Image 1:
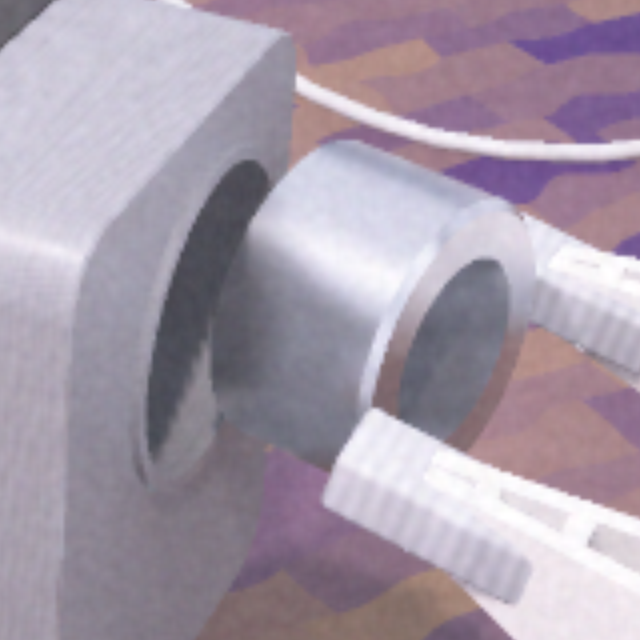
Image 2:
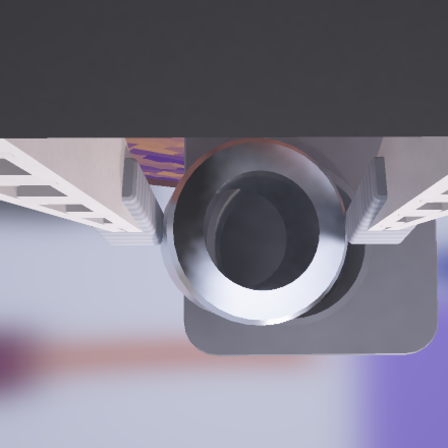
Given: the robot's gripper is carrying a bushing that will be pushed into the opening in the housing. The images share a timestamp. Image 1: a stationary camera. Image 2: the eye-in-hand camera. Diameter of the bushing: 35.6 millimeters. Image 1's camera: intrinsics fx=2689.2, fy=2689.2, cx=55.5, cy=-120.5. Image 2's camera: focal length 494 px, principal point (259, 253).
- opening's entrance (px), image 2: (289, 242)
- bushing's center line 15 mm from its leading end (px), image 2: (256, 232)
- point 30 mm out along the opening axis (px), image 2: (301, 229)

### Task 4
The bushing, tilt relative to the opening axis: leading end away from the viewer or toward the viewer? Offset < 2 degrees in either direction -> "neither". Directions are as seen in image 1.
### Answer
away

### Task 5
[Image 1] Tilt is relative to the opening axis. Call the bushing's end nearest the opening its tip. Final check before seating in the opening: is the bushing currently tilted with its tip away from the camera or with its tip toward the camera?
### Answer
It is tilted with its tip 12° away from the camera.
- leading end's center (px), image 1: (304, 286)

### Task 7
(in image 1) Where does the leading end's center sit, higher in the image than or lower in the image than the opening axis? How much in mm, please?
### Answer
6.3 mm higher
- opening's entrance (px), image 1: (212, 318)
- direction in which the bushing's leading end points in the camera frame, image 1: [-0.76, -0.28, 0.58]
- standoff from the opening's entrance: 6.4 mm
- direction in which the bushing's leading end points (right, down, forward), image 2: [-0.26, 0.04, 0.97]
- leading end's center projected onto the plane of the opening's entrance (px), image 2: (240, 240)
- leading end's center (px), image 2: (239, 238)
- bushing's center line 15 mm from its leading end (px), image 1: (414, 335)
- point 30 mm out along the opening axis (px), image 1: (470, 393)
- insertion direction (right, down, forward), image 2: [-0.01, 0.05, 1.00]
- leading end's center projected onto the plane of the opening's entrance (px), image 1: (252, 271)

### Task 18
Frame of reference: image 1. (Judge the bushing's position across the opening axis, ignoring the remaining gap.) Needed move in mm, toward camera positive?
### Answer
10.0 mm

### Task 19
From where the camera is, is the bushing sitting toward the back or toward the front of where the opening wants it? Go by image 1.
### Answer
back

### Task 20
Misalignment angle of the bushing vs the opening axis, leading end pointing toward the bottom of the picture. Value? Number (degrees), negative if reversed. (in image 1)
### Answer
-8

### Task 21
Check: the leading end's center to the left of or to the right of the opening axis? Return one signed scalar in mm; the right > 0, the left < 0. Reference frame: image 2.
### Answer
-11.8

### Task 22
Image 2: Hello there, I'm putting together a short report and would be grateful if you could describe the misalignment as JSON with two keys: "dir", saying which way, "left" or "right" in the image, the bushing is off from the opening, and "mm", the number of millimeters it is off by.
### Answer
{"dir": "left", "mm": 11.8}

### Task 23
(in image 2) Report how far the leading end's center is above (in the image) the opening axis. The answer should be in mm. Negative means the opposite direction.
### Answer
0.4

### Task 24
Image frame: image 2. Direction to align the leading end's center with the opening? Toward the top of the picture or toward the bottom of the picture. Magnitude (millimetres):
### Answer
0.4 mm down
